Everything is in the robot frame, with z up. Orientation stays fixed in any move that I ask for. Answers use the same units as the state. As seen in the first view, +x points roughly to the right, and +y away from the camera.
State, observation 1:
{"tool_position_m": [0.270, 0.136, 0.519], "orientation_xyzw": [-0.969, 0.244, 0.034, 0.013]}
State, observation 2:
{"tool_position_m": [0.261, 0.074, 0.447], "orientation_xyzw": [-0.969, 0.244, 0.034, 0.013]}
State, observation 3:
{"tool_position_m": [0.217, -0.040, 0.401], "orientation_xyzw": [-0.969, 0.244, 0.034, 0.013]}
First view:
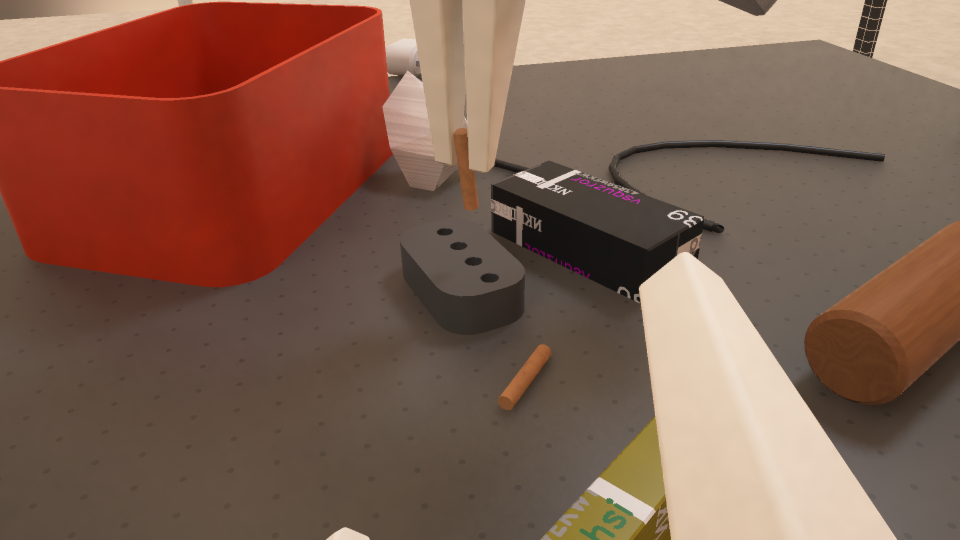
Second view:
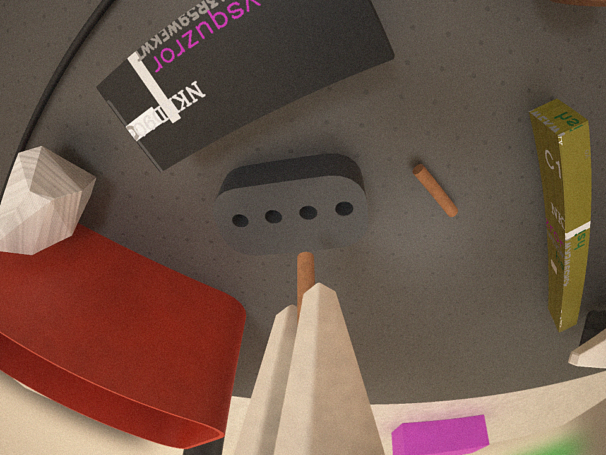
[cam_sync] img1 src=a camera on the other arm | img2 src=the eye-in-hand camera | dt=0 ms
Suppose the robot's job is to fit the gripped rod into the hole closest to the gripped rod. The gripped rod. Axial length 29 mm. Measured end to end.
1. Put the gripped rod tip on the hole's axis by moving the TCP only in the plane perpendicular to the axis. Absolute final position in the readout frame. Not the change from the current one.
[0.217, -0.040, 0.401]
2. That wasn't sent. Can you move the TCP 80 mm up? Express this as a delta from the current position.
[0.000, 0.000, 0.080]
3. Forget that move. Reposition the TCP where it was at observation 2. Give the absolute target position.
[0.261, 0.074, 0.447]
